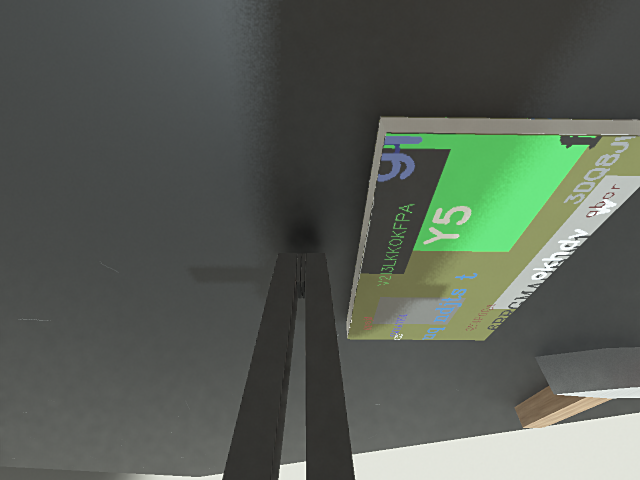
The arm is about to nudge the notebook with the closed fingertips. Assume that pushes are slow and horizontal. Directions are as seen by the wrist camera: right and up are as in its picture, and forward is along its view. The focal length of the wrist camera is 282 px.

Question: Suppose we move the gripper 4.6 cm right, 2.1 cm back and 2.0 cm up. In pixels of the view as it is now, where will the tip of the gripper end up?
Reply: (407, 221)

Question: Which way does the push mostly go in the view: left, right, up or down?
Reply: right

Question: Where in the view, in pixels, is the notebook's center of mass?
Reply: (450, 266)

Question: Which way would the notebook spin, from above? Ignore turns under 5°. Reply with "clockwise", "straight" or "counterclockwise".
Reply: clockwise

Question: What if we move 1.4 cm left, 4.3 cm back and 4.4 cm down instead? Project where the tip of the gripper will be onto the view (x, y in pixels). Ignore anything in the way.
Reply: (254, 398)

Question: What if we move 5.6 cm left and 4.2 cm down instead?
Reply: (190, 346)
